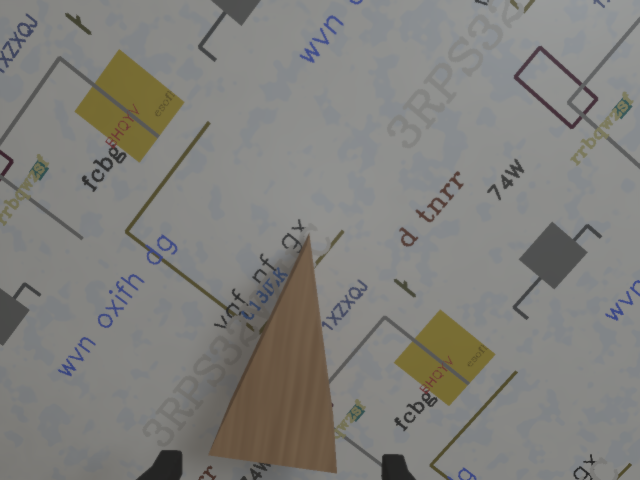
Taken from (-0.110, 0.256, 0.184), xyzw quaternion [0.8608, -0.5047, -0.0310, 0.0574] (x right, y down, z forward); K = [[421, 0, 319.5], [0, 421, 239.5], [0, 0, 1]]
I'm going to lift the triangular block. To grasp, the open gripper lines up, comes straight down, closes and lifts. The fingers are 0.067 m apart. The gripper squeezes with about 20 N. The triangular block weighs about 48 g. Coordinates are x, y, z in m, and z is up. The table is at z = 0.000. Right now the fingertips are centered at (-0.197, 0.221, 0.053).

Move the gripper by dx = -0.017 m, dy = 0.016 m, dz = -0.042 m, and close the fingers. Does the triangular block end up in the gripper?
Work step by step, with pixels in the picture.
Open fingertips: (163, 415) and (316, 418)
Their height above the table: 0.011 m
Way in: a finger hits the triangular block at (319, 450).
Answer: No.
